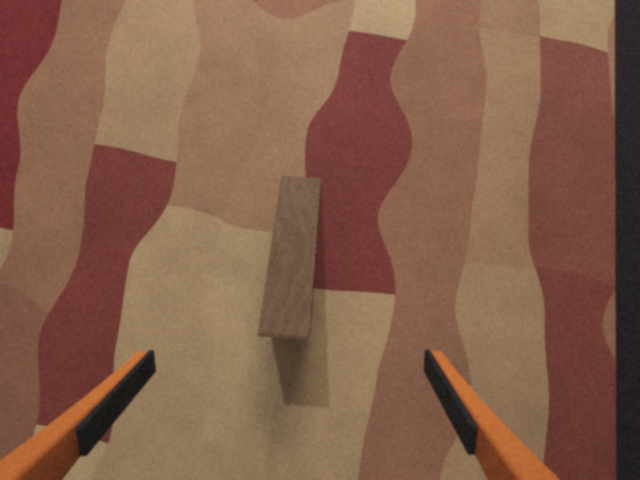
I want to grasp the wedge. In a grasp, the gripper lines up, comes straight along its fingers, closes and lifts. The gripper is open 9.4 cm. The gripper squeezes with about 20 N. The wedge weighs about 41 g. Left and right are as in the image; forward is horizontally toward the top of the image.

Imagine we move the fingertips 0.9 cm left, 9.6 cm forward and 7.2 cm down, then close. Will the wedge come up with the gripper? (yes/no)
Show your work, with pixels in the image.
Open fingertips: (208, 170) and (363, 170)
Their height above the table: 3.4 cm
Way in: clear.
Between the pads: nothing. They close 3.1 cm short of it.
Answer: no

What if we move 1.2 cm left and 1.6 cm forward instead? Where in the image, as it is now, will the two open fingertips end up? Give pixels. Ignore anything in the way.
(126, 312) and (389, 312)

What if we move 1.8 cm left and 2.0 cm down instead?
(135, 350) and (365, 350)

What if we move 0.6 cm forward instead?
(157, 342) and (422, 342)

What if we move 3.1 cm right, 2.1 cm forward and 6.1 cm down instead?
(270, 297) and (443, 296)

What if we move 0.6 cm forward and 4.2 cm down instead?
(199, 328) and (395, 328)

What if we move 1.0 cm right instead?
(185, 360) and (453, 359)

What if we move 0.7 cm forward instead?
(157, 339) and (422, 339)
